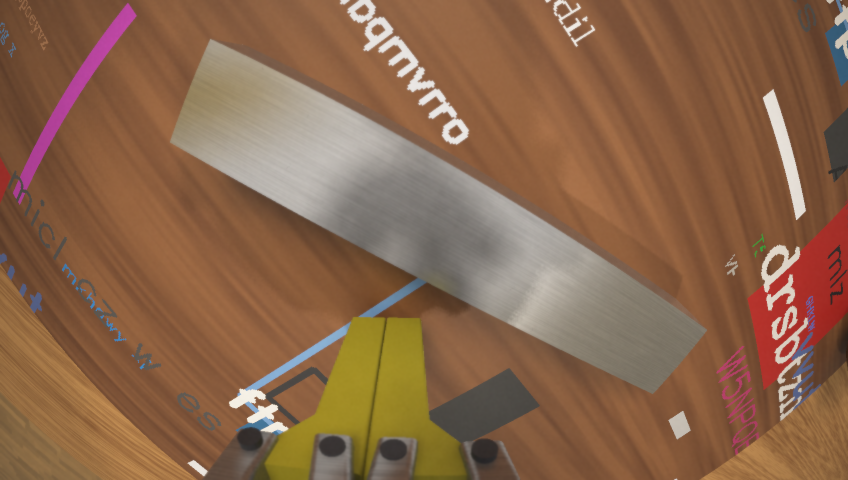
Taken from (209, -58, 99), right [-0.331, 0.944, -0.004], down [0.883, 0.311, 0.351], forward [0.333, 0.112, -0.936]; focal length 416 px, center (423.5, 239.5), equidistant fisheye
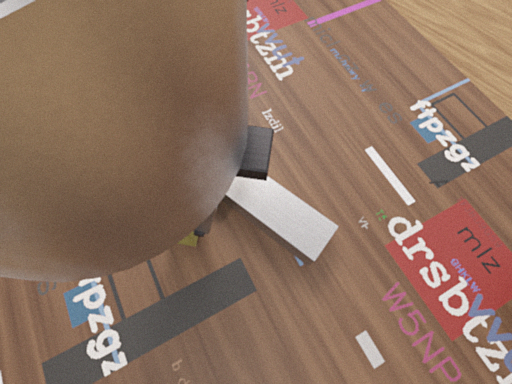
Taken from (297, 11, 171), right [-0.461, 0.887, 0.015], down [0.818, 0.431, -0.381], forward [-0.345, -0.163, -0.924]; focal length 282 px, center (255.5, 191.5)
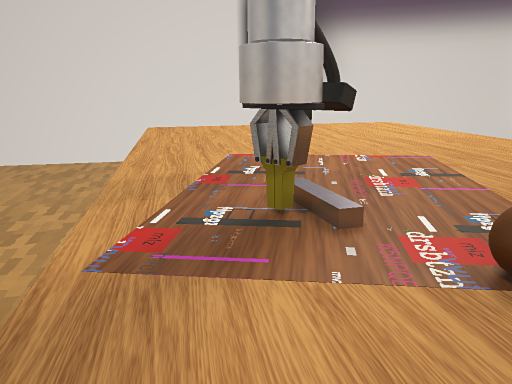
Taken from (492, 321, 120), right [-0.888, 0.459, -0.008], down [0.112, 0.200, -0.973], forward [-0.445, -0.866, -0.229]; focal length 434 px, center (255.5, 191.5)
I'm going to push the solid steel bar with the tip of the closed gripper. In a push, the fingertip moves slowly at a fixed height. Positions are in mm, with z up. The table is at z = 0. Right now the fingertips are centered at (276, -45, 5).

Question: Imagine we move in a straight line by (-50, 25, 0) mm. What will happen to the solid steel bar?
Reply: It slides, and turns counterclockwise by about 30° (seen from above).
